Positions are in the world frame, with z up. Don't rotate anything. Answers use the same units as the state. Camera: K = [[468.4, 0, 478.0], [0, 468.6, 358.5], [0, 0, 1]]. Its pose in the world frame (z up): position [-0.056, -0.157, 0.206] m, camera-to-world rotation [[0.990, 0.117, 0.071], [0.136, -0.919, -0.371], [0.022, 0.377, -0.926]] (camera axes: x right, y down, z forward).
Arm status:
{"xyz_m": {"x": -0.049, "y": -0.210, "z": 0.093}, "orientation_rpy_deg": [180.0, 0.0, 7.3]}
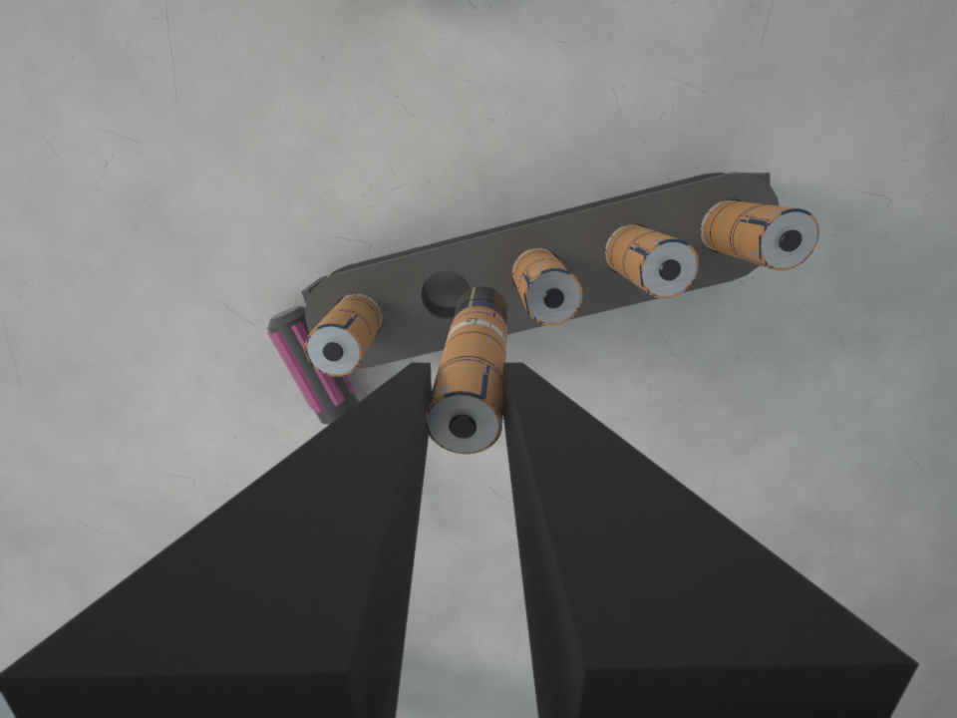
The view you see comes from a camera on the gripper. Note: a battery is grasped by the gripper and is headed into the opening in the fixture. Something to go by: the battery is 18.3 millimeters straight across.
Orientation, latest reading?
[180.0, 0.0, 7.3]

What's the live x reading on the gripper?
-0.049 m

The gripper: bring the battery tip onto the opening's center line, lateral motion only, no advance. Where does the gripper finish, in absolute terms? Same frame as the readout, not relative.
{"x": -0.062, "y": -0.211, "z": 0.093}
